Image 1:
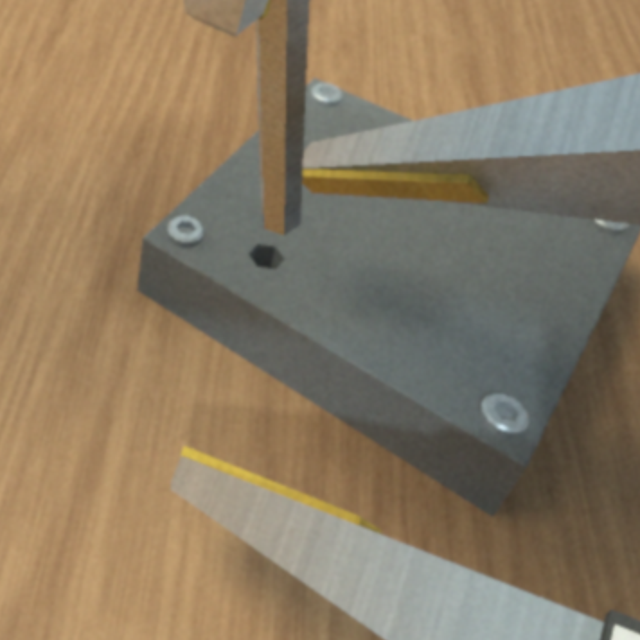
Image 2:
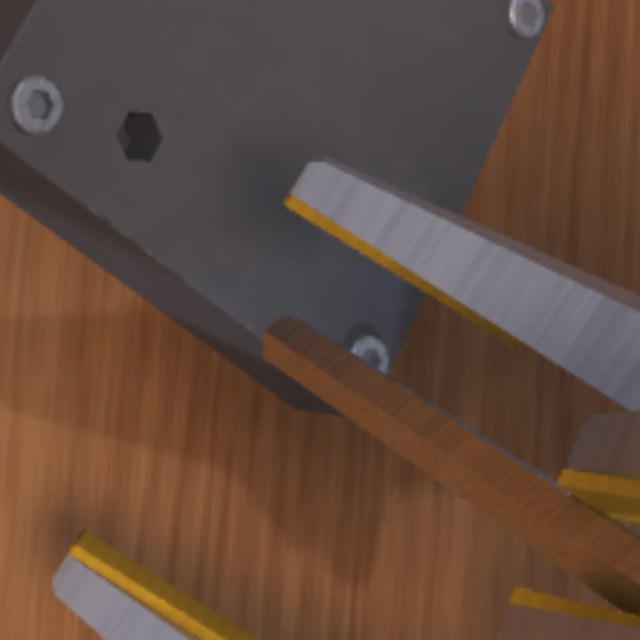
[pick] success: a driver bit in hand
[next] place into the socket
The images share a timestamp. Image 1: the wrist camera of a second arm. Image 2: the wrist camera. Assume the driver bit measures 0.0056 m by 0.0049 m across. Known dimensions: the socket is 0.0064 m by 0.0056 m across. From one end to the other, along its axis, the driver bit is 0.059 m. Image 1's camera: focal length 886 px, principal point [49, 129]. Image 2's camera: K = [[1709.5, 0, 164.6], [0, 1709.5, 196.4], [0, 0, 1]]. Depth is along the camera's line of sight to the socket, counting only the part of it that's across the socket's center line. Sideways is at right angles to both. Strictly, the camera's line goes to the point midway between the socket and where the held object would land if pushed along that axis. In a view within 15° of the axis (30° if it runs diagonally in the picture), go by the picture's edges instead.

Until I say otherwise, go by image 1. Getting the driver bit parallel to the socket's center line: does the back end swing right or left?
right
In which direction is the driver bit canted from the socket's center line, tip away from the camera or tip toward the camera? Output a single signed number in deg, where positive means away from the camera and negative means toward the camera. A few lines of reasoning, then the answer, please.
If it were straight, the driver bit would be seen about 46° from end-on
It's seen about 30° from end-on
Its back end leans 46 - 30 = 16° toward the camera, so its tip points away from the camera
Answer: 16
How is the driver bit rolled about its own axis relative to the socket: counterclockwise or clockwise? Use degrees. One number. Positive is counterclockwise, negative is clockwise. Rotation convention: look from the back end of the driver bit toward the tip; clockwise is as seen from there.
-20
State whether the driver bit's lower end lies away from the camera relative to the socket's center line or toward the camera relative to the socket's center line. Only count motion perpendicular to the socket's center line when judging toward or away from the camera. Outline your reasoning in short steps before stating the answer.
Image 1: tip at [280, 219], socket at [266, 256]
Image 2: tip at [284, 339], socket at [139, 136]
Let g be the gap along the axis, d the offset away from image 1's camera, and s the offset to the right in image 1
s ≈ 0.7 mm
In image 1 it looks 5.5 mm out along the axis: 0.69 g + 0.72 d = 5.5
In image 2 it looks 21.0 mm across the axis (down is positive): -0.96 d + 0.28 s = 21.0
Solving: g = 30.6 mm, d = -21.7 mm
Answer: toward
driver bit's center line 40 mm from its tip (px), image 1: [281, 20]
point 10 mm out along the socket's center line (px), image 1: [276, 216]
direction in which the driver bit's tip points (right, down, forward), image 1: [0.20, 0.59, 0.79]
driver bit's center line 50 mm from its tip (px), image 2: [606, 556]
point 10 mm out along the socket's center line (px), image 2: [191, 133]
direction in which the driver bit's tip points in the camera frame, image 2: [-0.41, -0.24, 0.88]
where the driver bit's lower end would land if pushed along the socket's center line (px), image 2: [113, 324]
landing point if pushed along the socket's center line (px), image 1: [247, 353]
